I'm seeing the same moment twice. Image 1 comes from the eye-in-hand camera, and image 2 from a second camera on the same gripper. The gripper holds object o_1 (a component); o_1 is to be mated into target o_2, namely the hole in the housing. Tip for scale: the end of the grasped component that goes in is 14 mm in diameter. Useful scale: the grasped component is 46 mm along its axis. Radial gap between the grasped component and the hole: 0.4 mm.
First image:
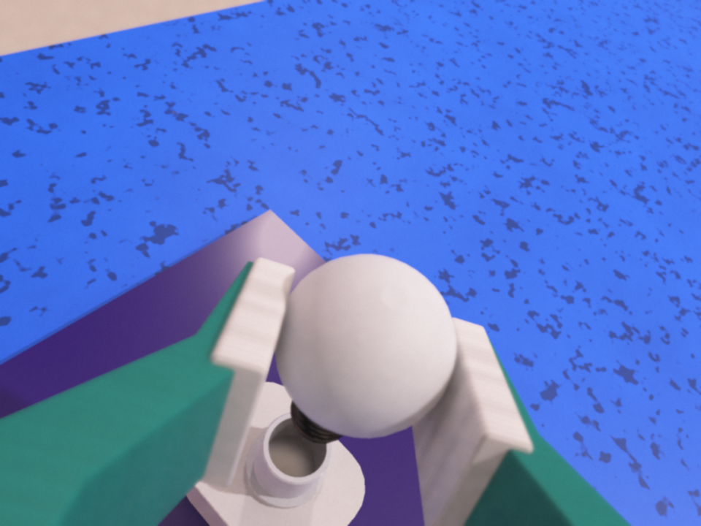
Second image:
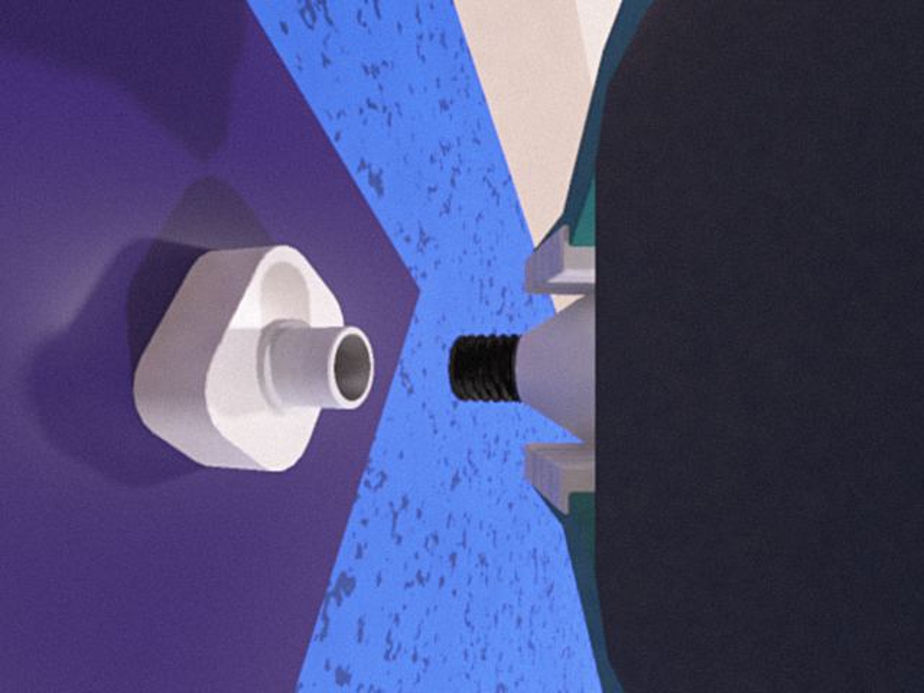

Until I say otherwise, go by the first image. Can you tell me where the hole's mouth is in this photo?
[298, 446]

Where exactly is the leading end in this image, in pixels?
[321, 411]

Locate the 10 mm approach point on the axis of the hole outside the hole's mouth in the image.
[306, 433]

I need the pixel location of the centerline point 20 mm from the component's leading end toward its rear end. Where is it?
[346, 372]

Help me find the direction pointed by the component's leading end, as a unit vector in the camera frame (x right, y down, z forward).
[-0.27, 0.57, 0.77]

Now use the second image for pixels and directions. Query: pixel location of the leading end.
[460, 367]

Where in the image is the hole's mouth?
[353, 367]

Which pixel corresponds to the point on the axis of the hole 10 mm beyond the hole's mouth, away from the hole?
[393, 367]

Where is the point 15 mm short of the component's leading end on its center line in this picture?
[532, 368]

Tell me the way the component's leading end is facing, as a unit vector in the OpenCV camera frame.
[-0.92, 0.01, 0.39]

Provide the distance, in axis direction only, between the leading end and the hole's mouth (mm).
25.9

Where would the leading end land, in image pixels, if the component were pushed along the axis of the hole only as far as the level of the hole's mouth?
[351, 367]

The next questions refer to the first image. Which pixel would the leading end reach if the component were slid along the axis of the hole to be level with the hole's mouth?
[297, 449]

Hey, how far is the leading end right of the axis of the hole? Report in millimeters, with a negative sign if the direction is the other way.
-0.1

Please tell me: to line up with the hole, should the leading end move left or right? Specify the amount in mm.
0.1 mm right

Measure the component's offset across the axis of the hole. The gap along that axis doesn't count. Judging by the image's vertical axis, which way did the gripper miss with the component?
Down

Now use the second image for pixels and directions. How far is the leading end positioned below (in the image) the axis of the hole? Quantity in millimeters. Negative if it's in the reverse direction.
0.0
